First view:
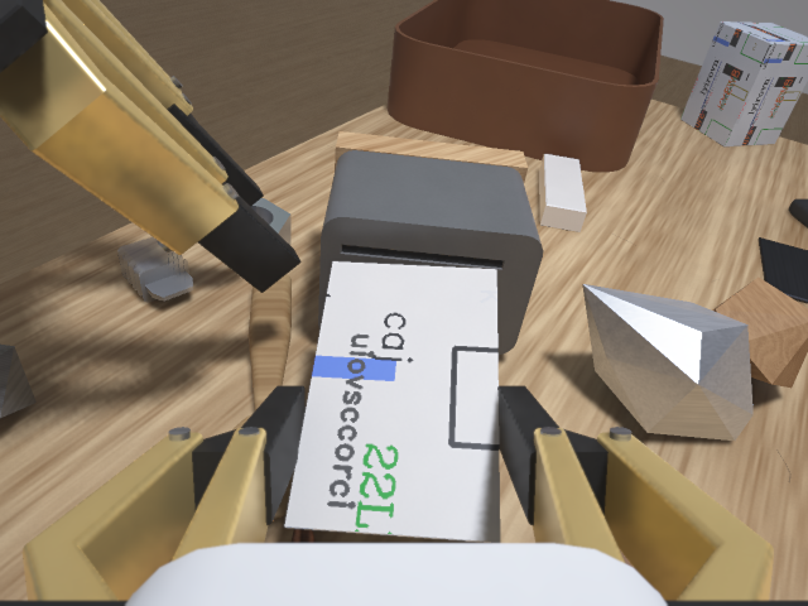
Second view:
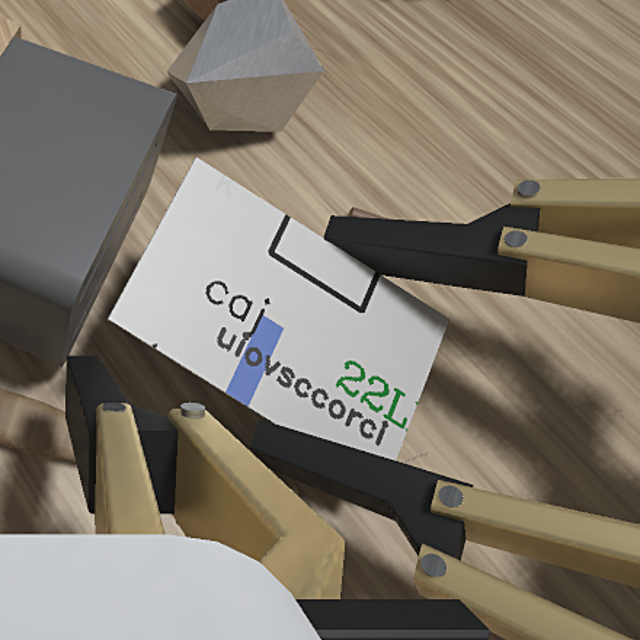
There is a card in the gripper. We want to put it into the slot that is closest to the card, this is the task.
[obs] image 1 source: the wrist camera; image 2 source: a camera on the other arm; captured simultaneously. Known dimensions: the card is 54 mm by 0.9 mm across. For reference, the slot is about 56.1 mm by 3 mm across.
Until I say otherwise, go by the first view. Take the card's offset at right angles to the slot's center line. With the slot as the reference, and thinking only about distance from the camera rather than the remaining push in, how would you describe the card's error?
Closer to the camera than the target
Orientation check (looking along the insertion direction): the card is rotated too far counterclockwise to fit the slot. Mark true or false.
True
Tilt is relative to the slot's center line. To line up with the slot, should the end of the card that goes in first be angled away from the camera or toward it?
away
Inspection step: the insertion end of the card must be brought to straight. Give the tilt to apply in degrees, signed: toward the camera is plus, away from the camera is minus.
-16°
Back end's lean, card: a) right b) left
b
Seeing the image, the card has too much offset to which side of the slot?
The left
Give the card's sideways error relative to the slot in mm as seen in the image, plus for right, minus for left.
-2.9 mm
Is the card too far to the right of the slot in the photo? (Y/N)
N
